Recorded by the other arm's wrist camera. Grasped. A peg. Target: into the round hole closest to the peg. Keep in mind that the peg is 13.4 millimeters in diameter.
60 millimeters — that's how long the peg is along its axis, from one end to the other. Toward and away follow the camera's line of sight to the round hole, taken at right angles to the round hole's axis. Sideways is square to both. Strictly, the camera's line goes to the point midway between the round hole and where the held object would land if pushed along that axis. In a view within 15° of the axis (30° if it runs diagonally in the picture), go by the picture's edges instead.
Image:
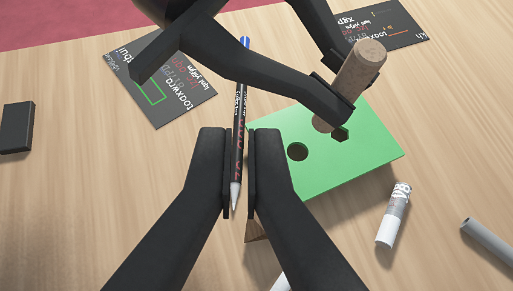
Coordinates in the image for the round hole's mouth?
(297, 151)

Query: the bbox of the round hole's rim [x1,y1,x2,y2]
[286, 141, 308, 161]

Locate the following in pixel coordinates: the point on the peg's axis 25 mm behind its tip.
(339, 98)

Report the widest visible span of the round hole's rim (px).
22 px

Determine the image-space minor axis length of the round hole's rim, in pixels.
19 px

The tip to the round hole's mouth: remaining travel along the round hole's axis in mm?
44 mm

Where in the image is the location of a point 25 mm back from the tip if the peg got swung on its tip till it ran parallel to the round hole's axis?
(333, 95)

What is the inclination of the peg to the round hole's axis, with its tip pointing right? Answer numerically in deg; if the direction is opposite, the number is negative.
-7

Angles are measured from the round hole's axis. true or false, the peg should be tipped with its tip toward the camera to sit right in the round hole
true

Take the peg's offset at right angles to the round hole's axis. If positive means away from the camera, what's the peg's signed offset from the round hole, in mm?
-3 mm

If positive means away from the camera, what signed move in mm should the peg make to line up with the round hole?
+3 mm

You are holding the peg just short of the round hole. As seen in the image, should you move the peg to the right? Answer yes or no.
No

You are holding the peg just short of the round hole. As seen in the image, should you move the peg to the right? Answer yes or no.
No
